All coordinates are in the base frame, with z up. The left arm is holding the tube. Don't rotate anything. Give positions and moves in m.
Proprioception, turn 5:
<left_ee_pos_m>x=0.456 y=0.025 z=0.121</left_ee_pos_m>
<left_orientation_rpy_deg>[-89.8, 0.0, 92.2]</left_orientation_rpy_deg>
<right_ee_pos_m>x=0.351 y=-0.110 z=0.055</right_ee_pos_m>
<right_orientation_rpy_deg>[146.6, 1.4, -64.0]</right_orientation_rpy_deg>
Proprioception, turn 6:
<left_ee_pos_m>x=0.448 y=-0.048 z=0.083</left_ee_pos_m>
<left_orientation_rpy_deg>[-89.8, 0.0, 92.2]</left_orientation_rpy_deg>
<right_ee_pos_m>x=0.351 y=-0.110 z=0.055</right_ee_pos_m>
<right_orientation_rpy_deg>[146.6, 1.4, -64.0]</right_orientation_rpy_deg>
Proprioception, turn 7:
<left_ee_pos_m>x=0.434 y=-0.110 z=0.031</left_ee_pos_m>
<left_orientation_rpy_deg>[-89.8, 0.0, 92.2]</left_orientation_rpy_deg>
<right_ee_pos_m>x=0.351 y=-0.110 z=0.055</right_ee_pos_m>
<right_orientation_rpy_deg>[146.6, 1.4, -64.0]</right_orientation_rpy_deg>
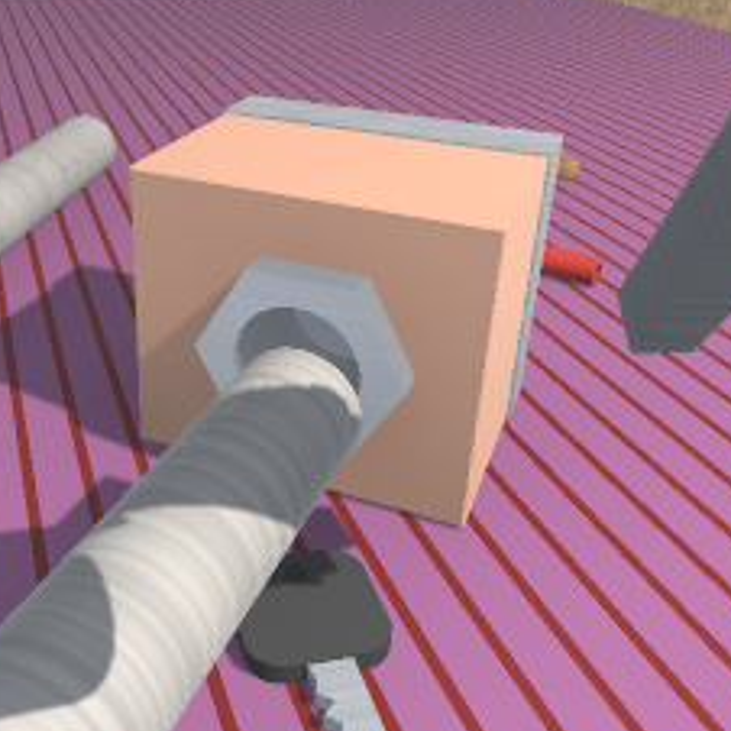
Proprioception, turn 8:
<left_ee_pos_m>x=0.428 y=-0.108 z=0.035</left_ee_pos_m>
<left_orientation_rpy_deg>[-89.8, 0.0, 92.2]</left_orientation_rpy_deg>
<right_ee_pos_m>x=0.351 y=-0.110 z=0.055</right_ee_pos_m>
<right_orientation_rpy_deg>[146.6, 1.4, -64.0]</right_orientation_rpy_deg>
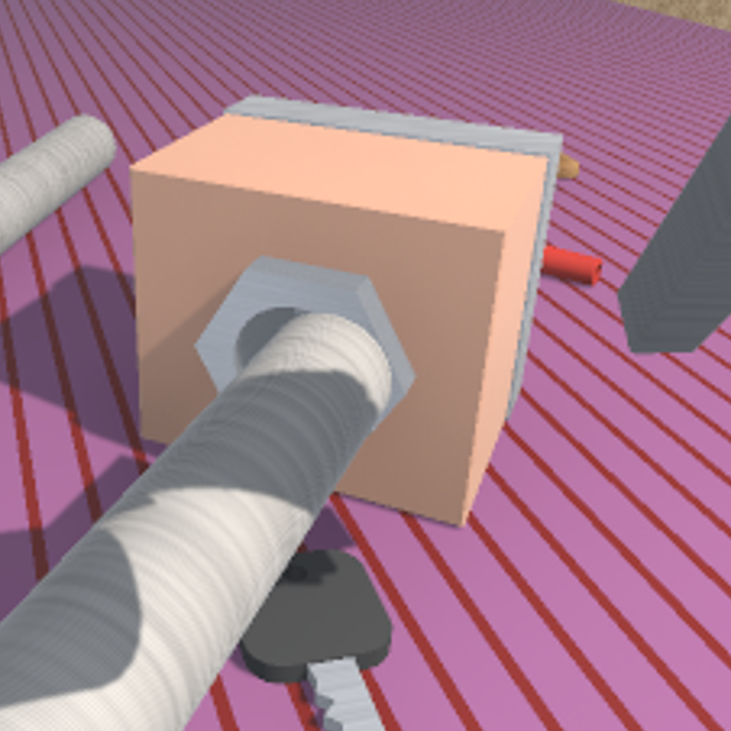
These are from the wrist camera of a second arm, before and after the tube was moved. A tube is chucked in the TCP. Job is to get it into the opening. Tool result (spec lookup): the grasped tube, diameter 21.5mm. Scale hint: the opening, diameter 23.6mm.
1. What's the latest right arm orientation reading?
[146.6, 1.4, -64.0]
